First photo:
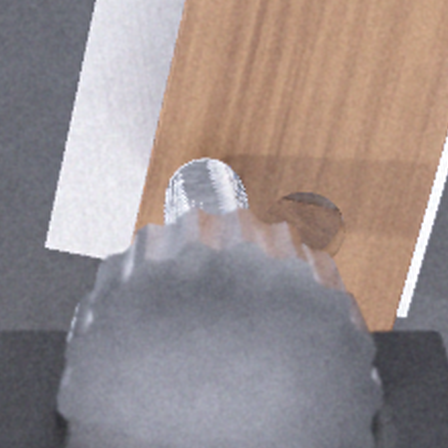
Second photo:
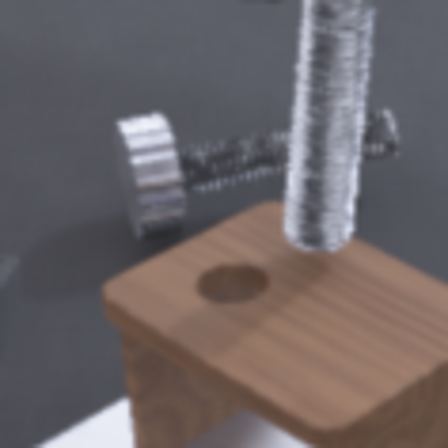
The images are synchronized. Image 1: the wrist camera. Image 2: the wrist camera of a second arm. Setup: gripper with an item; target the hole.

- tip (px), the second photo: [316, 234]
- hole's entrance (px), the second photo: [232, 283]
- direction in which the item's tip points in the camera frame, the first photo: [-0.03, -0.07, 1.00]
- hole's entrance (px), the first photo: [302, 231]
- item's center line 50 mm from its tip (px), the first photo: [215, 326]
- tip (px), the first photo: [205, 195]
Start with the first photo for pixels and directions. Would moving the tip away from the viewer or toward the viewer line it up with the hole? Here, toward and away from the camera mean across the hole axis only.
away
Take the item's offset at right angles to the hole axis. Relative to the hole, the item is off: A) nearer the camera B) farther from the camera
A
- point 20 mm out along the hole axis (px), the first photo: [316, 297]
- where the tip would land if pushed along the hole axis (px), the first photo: [205, 183]
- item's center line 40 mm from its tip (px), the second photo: [335, 41]
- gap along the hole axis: 4.4 mm
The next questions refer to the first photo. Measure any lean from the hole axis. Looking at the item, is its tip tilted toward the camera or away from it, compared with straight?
away
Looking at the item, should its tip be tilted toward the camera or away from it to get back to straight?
toward
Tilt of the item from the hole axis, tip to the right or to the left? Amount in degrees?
left, 2 degrees
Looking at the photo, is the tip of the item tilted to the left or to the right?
To the left.
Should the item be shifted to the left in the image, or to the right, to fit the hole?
It should be shifted to the right.
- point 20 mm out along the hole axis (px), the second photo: [224, 184]
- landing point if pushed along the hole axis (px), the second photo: [317, 255]
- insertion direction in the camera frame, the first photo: [-0.02, -0.22, 0.97]
